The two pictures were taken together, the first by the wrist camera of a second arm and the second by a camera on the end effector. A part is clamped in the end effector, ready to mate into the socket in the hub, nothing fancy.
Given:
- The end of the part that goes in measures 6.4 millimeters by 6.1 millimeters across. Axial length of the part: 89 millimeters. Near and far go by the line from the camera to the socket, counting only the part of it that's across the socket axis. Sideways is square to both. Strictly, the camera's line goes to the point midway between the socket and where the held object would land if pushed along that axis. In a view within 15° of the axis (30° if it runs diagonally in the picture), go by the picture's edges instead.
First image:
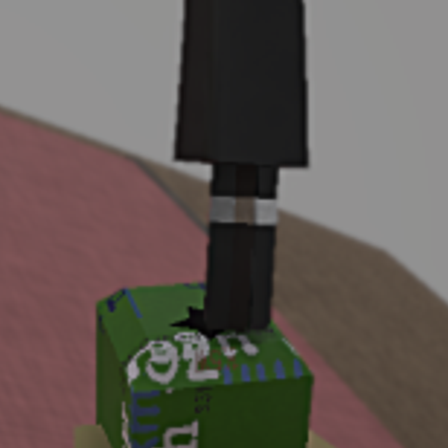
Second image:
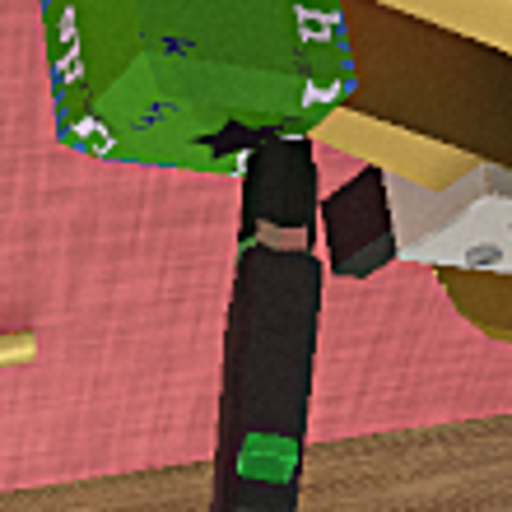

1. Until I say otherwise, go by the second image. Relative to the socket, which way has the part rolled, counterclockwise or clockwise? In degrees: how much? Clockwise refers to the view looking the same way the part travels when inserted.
counterclockwise, 22°

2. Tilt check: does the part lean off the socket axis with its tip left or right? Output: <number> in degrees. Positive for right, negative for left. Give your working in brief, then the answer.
Tip at (284, 152)
30 mm back along its center line: (257, 465)
If it were straight, that would be at (333, 501)
The difference has a component of 70.9 px left
At about 12.95 px/mm, that's 70.9 / 12.95 = 5.5 mm
Its rear end leans asin(5.5 / 30) = 11° that way, so its tip points right
So: 11

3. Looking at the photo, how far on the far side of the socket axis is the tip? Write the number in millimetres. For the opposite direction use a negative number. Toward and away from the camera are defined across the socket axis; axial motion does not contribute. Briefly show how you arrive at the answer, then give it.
The second image: tip at (284, 152), socket at (236, 139)
The first image: tip at (233, 328), socket at (211, 321)
Let g be the gap along the axis, d the offset away from the second image's camera, and s the offset to the right in the second image
s ≈ 3.8 mm
In the second image it looks 1.5 mm out along the axis: 0.9 g + 0.43 d - 0.01 s = 1.5
In the first image it looks -0.5 mm out along the axis: 0.91 g - 0.31 d - 0.26 s = -0.5
Solving: g = 1.0 mm, d = 1.4 mm
So: 1.4

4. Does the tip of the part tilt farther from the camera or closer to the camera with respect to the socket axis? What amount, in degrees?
farther, 15°
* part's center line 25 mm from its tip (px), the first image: (244, 47)
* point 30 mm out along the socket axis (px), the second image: (283, 489)
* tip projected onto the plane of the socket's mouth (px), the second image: (282, 140)
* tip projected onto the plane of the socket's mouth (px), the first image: (232, 339)

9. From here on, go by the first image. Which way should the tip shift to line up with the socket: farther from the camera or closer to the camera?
farther
